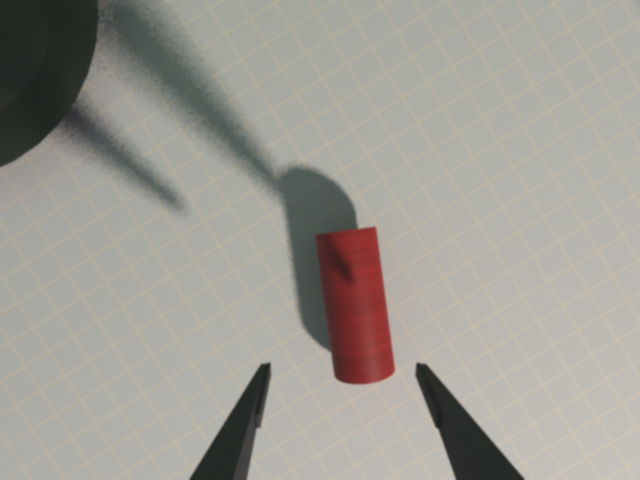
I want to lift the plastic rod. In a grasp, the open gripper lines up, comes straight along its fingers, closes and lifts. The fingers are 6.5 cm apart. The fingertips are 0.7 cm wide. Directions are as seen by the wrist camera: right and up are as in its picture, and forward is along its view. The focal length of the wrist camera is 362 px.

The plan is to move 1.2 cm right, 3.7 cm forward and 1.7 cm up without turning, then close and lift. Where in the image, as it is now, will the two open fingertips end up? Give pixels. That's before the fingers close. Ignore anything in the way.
(301, 313) and (418, 313)

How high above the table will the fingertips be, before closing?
3.1 cm

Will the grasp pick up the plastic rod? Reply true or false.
false
